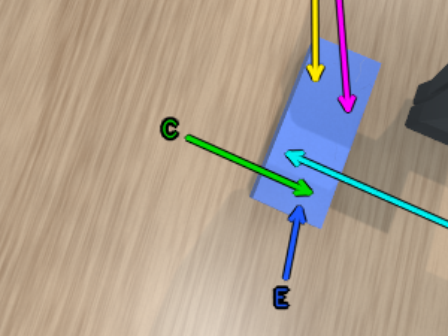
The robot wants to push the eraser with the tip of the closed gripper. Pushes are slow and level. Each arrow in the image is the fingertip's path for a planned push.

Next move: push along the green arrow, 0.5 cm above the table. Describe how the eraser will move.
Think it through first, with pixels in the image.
The push goes from (187, 137) to (309, 192).
In the image, it goes mostly right.
The center of mass is at (315, 130).
The push's line passes below the center of mass.
Pushing right, below the center of mass, turns it counterclockwise.
Answer: It slides, and turns counterclockwise by about 45° (seen from above).
